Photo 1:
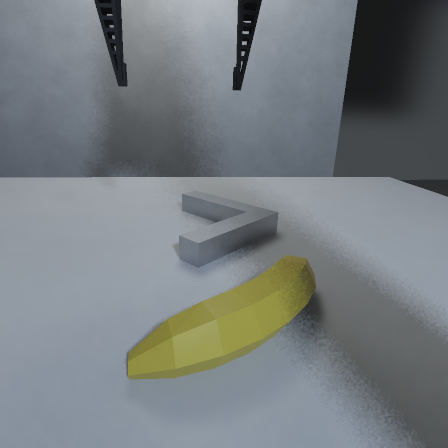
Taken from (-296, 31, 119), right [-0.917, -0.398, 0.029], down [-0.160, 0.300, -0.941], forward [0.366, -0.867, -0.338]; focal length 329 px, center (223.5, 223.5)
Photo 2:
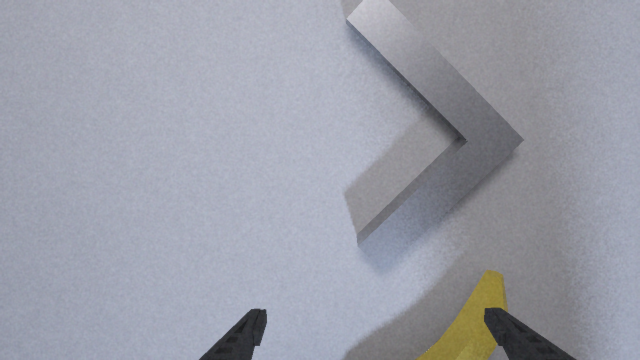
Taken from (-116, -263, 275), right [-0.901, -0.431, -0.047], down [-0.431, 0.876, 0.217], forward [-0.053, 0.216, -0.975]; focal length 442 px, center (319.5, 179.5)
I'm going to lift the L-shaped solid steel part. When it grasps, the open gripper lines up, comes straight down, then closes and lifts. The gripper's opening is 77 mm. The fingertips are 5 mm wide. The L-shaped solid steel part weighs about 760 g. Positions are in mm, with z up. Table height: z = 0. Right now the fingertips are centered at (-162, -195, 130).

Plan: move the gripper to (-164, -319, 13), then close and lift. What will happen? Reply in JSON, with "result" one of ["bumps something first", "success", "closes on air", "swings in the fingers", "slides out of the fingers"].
{"result": "bumps something first"}
